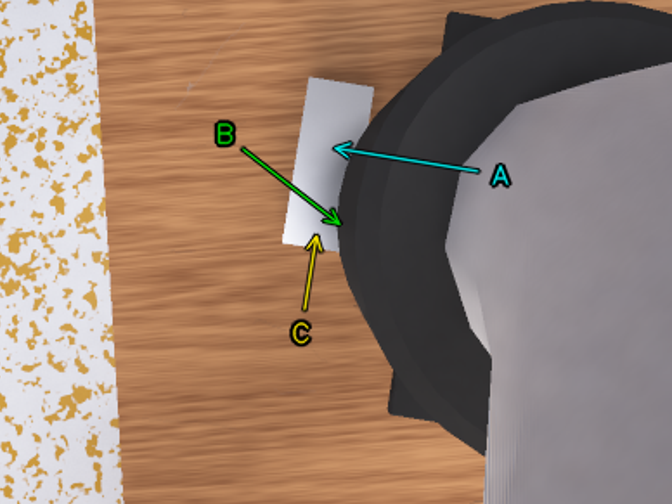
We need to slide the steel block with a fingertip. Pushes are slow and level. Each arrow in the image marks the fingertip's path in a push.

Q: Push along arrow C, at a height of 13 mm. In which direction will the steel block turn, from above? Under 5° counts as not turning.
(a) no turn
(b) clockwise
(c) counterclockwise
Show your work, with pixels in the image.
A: The push goes from (304, 309) to (316, 236).
In the image, it goes mostly up.
The center of mass is at (326, 165).
The push's line passes through the center of mass.
Pushing up, through the center of mass, slides it with almost no turn.
Answer: a
